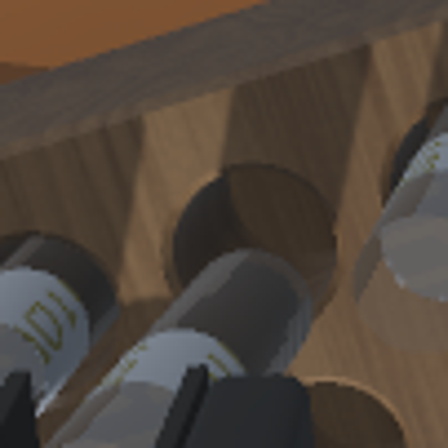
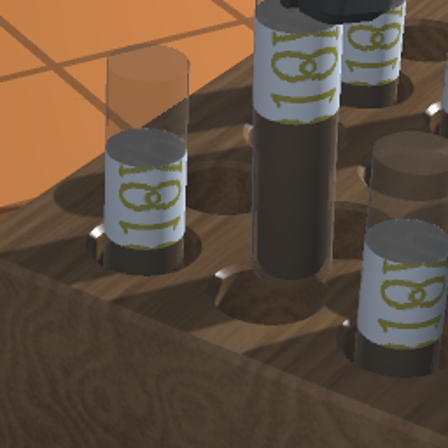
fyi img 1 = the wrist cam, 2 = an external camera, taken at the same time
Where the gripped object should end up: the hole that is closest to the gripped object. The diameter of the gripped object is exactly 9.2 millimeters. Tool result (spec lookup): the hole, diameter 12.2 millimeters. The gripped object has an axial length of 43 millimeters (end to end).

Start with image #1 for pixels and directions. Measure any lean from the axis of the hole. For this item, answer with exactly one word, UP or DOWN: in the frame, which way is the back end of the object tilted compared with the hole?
UP
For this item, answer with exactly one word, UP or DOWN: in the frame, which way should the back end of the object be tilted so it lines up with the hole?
DOWN
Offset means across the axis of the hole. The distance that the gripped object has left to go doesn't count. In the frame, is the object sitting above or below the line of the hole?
Below
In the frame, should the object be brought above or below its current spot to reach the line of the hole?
Above
